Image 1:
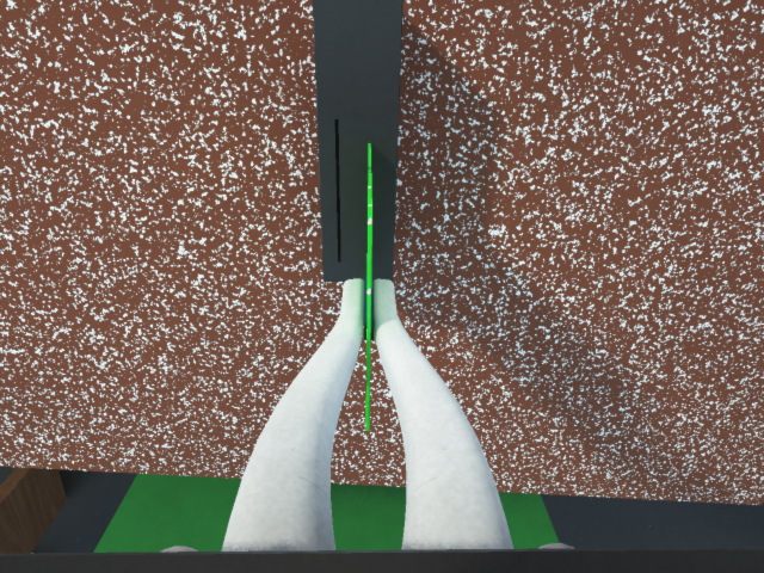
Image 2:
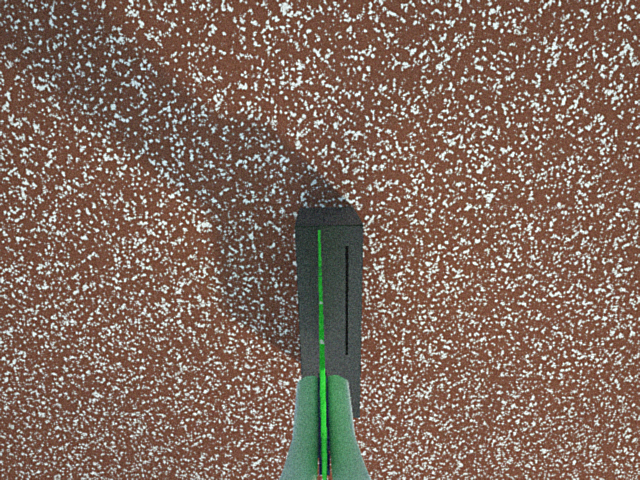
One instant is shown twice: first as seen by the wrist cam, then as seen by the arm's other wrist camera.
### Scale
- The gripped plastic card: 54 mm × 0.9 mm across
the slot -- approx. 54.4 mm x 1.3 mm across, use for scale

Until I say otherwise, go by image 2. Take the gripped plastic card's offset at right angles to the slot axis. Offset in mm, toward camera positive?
8.6 mm
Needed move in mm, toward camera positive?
-8.6 mm
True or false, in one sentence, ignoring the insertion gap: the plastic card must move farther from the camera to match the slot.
True, it must move farther from the camera.
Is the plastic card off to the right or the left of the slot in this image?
The left
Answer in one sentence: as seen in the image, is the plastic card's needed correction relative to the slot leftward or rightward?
Its needed correction is rightward.
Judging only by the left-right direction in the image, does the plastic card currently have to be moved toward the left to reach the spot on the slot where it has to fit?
No
